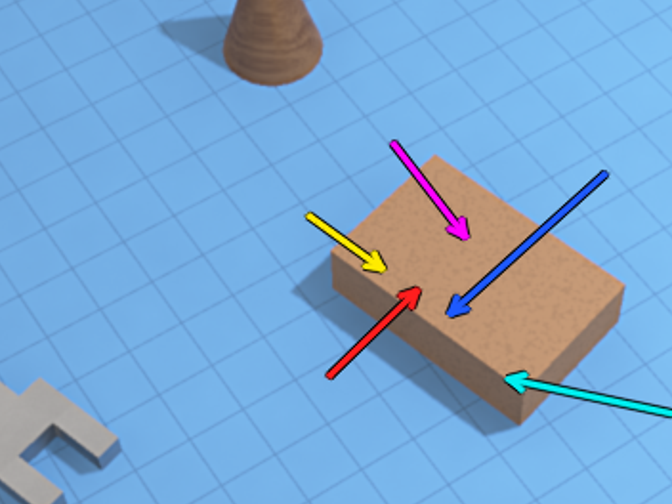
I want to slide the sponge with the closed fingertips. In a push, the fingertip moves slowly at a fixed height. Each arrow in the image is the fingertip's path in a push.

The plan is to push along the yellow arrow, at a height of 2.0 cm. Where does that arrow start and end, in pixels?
From (309, 215) to (382, 268)

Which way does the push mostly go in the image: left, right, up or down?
right

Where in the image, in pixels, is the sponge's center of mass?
(476, 286)

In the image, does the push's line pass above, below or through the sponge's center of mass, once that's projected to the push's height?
Below it

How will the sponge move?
It slides, and turns counterclockwise by about 15° (seen from above).
